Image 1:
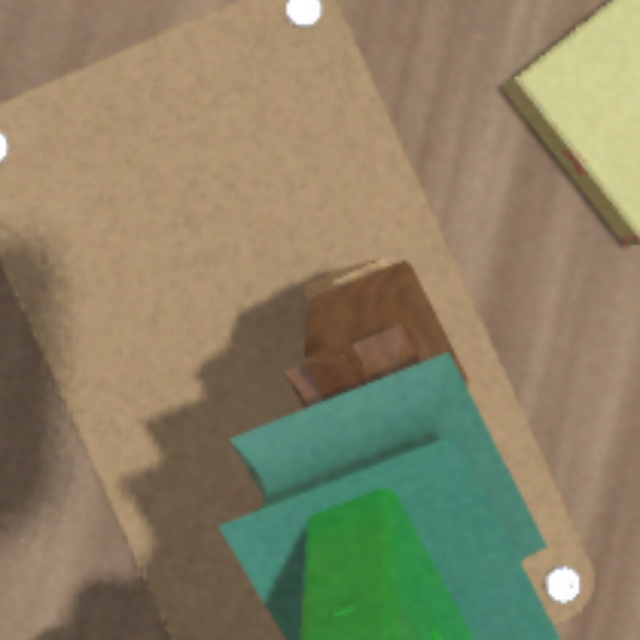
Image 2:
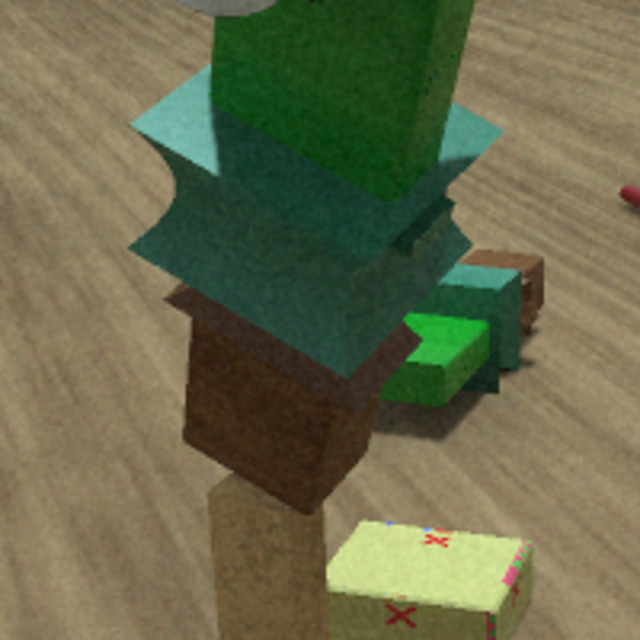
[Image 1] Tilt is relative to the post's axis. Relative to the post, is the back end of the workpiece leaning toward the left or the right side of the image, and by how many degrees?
Toward the left side, 6.2 degrees
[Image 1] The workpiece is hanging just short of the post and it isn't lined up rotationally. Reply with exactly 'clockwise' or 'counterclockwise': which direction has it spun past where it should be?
counterclockwise
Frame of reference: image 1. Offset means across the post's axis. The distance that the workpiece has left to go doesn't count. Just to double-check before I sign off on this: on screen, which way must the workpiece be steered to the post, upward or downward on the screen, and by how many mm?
Upward, 3.0 mm
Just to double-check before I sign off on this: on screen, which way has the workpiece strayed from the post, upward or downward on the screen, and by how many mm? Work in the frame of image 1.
Downward, 3.0 mm
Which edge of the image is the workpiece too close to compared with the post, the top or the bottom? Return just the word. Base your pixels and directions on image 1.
bottom
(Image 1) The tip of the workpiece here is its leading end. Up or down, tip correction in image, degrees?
Down 28.6°
